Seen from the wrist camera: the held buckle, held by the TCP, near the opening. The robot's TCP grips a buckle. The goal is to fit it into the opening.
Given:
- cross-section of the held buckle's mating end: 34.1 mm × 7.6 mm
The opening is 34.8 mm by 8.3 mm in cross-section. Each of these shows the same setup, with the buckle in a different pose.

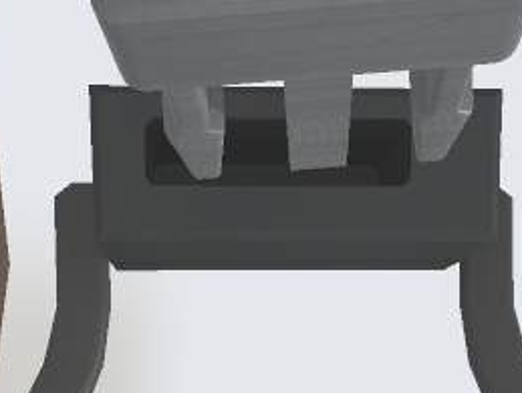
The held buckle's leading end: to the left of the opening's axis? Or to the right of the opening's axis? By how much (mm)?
4.0 mm right

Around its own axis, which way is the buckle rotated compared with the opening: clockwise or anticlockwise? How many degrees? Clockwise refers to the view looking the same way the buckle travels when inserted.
3 degrees anticlockwise

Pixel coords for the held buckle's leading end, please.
(316, 137)

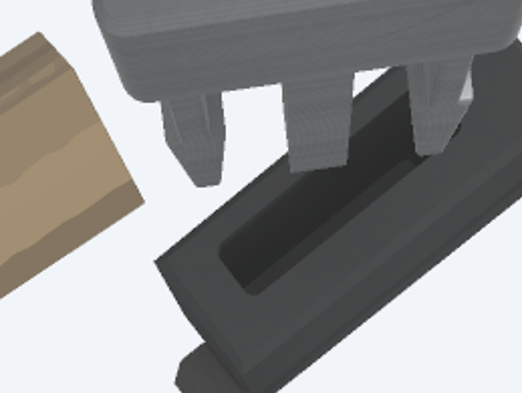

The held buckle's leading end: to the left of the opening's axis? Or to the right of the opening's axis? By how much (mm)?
3.1 mm left

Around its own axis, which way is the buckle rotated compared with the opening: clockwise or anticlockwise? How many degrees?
31 degrees clockwise

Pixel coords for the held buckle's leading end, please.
(314, 139)

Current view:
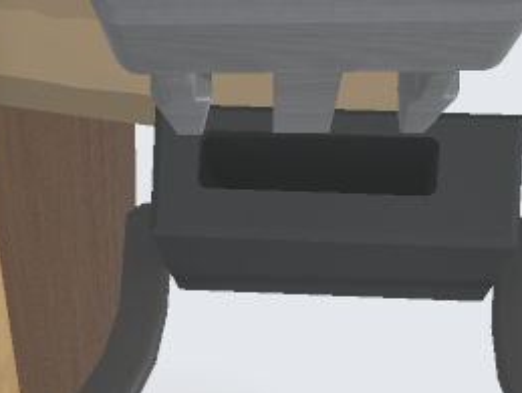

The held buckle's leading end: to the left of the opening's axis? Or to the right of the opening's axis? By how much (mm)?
2.0 mm left

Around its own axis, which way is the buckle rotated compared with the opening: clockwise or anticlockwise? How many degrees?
3 degrees anticlockwise

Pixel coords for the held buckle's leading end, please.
(301, 100)

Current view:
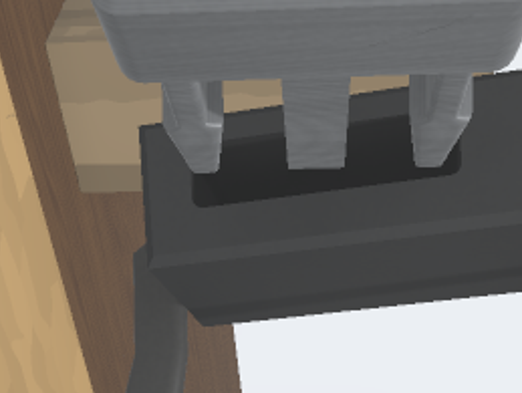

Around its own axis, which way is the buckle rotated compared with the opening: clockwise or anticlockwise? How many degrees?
3 degrees clockwise

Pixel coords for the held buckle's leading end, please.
(316, 137)
